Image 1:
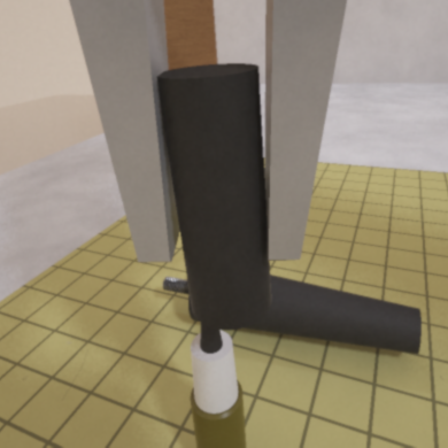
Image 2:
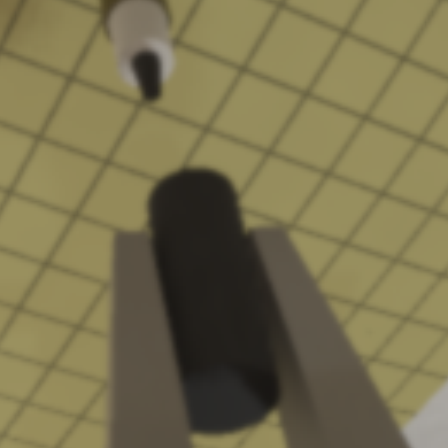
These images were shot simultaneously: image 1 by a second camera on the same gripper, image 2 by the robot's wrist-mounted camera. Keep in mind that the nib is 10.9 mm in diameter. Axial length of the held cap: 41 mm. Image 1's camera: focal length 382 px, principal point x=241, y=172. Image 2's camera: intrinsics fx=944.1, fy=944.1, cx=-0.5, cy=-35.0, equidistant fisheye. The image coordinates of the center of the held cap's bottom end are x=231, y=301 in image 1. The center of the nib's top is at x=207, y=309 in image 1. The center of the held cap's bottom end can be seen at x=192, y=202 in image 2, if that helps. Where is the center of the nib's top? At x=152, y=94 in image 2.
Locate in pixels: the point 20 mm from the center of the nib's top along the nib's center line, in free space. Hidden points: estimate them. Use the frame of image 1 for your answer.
x=200, y=231
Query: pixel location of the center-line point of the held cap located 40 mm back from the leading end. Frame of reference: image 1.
x=208, y=79
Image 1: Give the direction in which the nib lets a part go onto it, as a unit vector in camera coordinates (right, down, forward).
[0.05, 0.93, 0.35]
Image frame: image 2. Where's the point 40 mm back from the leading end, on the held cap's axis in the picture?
x=222, y=393
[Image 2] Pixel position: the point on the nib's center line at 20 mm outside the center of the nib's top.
x=165, y=164
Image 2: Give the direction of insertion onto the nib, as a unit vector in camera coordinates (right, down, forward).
[0.04, -0.39, 0.92]
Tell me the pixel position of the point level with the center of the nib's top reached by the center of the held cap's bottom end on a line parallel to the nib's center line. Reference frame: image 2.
x=182, y=158
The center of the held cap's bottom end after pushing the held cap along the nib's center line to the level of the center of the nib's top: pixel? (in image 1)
x=235, y=352
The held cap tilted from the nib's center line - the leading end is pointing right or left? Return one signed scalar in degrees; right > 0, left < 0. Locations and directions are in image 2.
2
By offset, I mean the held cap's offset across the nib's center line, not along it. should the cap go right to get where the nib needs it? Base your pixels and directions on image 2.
no
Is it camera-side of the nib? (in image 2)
No.
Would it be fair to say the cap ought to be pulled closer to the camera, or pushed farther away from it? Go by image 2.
pulled
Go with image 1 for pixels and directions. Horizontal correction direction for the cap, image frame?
left
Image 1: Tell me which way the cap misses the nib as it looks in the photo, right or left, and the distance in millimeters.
Right, 4.9 millimeters
